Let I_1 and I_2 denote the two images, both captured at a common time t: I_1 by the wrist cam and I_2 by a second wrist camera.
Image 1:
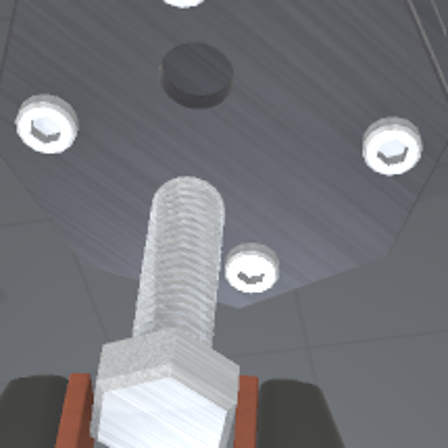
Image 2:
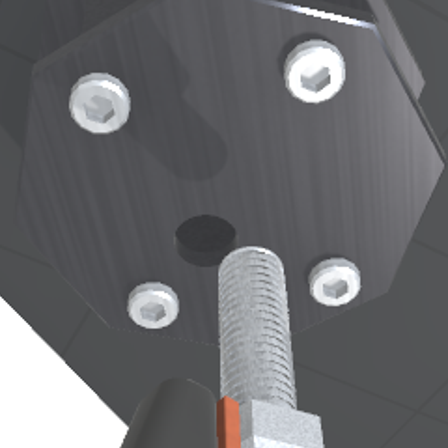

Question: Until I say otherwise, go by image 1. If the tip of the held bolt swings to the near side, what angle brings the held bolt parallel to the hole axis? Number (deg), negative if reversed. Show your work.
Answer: If it were straight, the held bolt would be seen about 36° from end-on
It's seen about 36° from end-on
Its tail end leans 36 - 36 = 0°
=> 0
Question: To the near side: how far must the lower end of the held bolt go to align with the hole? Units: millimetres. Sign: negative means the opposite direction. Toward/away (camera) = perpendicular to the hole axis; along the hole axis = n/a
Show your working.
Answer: Image 1: tip at (188, 204), hole at (196, 76)
Image 2: tip at (250, 271), hole at (205, 241)
Let g be the gap along the axis, d the offset away from image 1's camera, and s the offset to the right in image 1
s ≈ 1.0 mm
In image 1 it looks 13.6 mm out along the axis: 0.51 g + 0.86 d - 0.01 s = 13.6
In image 2 it looks 3.5 mm out along the axis: 0.61 g - 0.52 d - 0.6 s = 3.5
Solving: g = 13.4 mm, d = 7.9 mm
=> +7.9
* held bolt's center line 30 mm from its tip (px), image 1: (164, 399)
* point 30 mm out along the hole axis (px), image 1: (174, 240)
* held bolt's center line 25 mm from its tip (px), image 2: (260, 426)
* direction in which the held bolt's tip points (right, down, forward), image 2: [-0.02, -0.74, 0.67]
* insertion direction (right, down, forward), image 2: [-0.02, -0.74, 0.67]
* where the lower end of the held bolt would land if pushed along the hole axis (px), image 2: (246, 203)
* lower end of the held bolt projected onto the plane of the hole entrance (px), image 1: (197, 136)
